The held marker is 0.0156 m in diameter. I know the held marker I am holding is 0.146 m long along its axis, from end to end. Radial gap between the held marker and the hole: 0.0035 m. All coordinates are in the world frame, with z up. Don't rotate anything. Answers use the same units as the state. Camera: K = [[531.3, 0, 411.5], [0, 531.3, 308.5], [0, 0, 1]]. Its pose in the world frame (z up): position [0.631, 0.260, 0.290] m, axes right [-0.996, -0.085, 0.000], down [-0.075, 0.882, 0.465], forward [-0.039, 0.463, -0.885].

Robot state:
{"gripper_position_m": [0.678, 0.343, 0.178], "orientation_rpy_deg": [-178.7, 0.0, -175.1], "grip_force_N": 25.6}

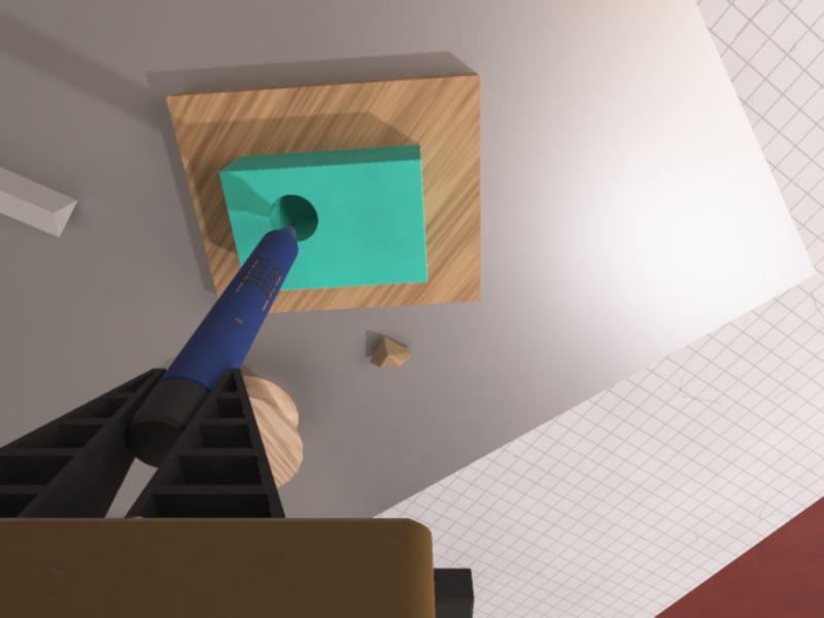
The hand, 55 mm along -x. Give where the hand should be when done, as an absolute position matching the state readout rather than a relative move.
[0.623, 0.343, 0.178]
